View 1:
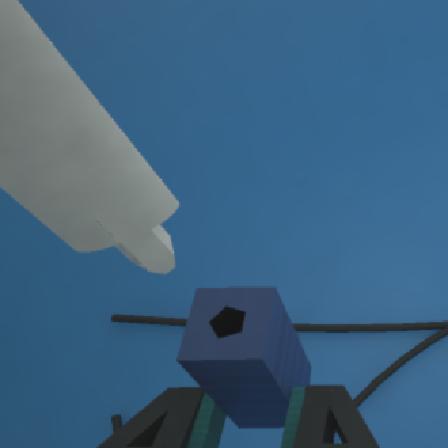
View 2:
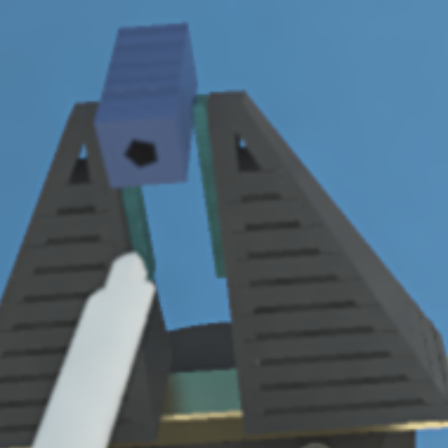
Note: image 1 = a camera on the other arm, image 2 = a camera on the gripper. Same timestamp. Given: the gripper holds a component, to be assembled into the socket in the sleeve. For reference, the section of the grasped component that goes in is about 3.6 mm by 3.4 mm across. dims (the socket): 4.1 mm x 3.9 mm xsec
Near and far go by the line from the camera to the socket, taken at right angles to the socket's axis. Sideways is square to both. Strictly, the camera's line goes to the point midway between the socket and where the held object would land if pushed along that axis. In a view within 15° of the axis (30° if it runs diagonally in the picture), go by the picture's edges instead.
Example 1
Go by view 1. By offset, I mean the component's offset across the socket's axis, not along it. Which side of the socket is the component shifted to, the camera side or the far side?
The camera side, 2 mm.
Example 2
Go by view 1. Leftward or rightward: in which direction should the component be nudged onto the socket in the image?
Rightward
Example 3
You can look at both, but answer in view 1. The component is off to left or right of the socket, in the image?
Left
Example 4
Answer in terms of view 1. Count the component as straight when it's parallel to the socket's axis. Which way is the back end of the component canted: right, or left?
It's canted left.
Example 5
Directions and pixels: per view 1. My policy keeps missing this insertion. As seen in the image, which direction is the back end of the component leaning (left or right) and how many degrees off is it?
Left, 6 degrees
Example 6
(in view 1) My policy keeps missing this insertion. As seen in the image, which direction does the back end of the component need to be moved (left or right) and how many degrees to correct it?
Right, 6 degrees
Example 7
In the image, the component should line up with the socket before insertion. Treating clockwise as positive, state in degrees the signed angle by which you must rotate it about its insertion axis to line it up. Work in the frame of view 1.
+24°
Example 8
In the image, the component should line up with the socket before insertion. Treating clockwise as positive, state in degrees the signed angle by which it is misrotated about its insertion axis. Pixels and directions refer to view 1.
-24°
